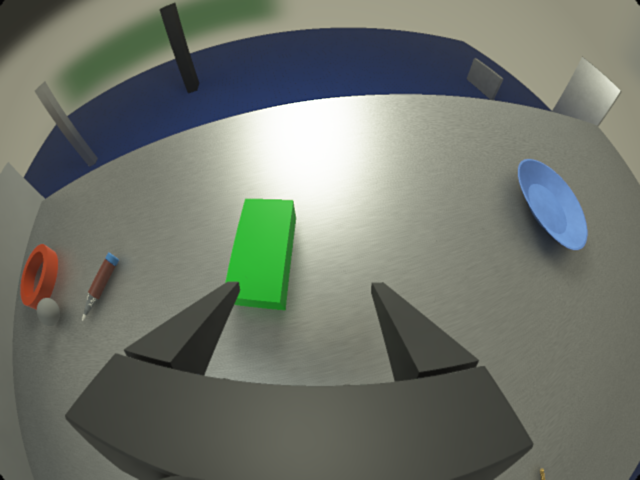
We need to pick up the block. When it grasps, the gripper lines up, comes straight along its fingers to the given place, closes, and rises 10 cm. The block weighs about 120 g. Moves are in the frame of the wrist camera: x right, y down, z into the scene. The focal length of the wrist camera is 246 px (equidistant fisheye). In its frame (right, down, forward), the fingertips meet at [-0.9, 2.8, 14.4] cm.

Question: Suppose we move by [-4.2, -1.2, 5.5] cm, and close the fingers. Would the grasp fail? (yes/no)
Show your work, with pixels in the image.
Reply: Open fingertips: [213, 258] and [305, 260]
Their height above the table: 2.7 cm
Way in: clear.
The fingers overlap it by 1.0 cm from their tips.
Width at the pads: 4.6 cm
Once gripped, the pads press on it about 5° from head-on.
Weight: about 120 g
Center of mass: [263, 252]
The pads can hold that.
Answer: no
